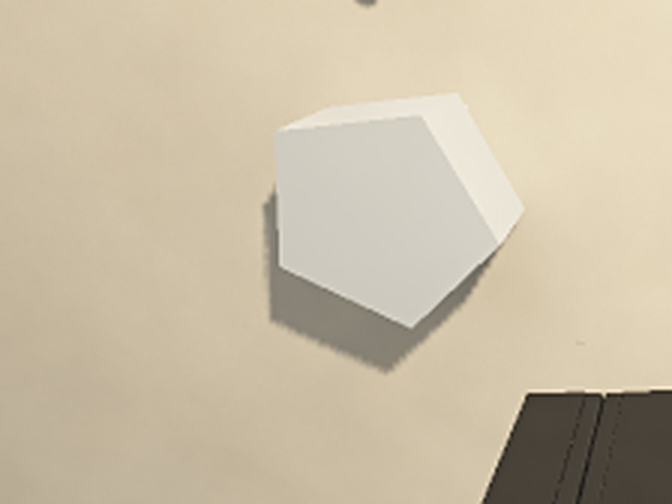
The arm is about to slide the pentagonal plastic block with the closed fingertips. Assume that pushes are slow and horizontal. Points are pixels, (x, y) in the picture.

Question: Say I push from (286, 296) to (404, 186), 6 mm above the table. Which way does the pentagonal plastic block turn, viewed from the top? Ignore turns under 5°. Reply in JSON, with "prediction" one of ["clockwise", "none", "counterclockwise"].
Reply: {"prediction": "clockwise"}
